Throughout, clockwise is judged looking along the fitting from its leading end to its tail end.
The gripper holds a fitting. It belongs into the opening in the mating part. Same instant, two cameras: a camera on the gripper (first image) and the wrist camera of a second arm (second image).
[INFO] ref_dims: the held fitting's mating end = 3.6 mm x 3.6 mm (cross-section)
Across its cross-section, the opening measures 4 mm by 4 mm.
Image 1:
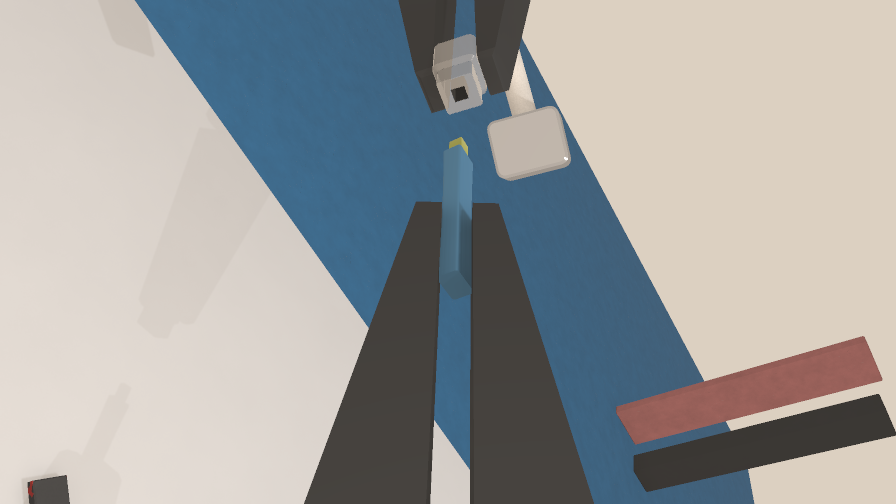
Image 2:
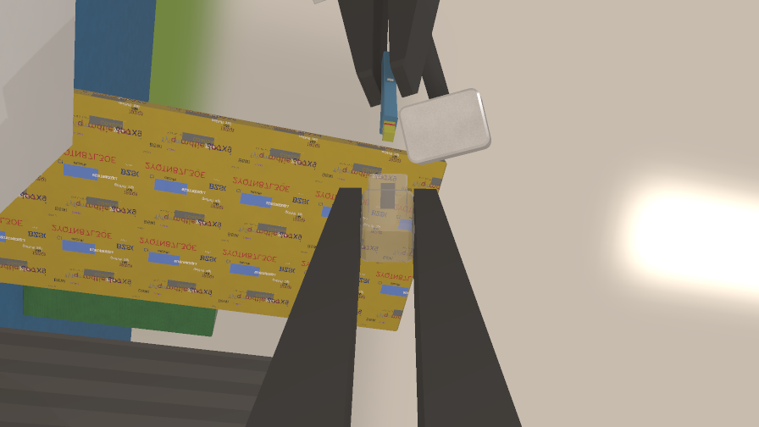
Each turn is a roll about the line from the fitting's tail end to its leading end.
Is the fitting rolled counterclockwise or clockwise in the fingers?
clockwise
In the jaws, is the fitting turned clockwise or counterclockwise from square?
clockwise
